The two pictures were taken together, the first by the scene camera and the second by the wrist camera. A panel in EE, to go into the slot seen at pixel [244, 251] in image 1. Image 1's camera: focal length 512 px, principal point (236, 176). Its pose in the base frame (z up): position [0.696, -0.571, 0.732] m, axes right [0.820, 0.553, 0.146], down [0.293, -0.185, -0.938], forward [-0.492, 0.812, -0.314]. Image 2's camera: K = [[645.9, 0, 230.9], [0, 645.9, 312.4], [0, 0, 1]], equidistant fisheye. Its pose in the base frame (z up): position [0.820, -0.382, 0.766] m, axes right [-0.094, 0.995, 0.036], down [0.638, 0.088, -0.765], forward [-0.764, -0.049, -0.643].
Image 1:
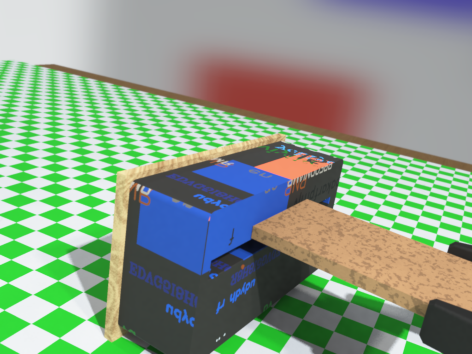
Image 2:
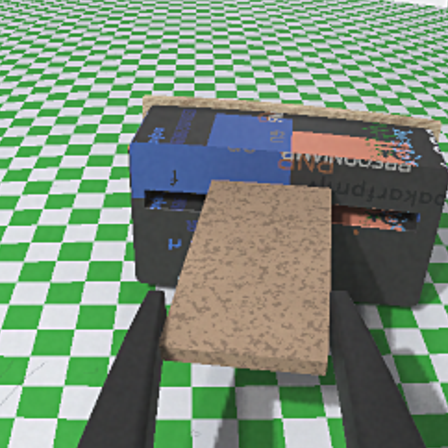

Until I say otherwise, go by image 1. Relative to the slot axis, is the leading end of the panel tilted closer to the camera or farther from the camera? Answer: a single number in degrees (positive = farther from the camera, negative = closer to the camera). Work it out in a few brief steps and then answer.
If it were straight, the panel would be seen about 67° from end-on
It's seen about 65° from end-on
Its back end leans 67 - 65 = 2° closer to the camera, so its leading end points farther from the camera
Final answer: 2
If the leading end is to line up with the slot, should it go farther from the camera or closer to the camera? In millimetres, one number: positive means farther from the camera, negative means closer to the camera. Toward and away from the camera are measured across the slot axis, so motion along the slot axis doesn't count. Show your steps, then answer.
Image 1: leading end at (280, 216), slot at (244, 251)
Image 2: leading end at (271, 189), slot at (204, 203)
Let g be the gap along the axis, d the offset away from image 1's camera, and s the offset downward in image 1
s ≈ -18.9 mm
In image 1 it looks 8.5 mm out along the axis: 0.9 g + 0.43 d + 0.02 s = 8.5
In image 2 it looks 22.7 mm across the axis (right is positive): 0.97 d - 0.26 s = 22.7
Solving: g = 1.1 mm, d = 18.3 mm
Final answer: -18.3
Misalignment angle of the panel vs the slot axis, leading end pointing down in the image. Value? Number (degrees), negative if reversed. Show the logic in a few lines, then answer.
Leading end at (280, 216)
50 mm back along its center line: (390, 262)
If it were straight, that would be at (392, 259)
The difference has a component of 3.5 px down in the image
At about 2.59 px/mm, that's 3.5 / 2.59 = 1.4 mm
Its back end leans asin(1.4 / 50) = 2° that way, so its leading end points up in the image
Final answer: -2
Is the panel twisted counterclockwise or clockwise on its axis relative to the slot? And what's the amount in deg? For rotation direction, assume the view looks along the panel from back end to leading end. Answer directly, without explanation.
2° counterclockwise
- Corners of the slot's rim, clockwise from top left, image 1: (211, 261), (275, 226), (272, 242), (208, 280)
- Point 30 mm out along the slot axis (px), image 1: (311, 280)
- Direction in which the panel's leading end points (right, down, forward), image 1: [-0.80, -0.31, 0.52]
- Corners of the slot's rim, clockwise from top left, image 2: (144, 190), (266, 199), (265, 216), (145, 207)
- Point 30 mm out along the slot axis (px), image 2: (193, 246)
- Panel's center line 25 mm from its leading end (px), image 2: (265, 225)
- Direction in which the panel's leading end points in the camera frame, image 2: [0.13, -0.64, 0.75]
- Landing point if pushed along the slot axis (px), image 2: (271, 188)
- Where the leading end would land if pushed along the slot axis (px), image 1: (278, 216)
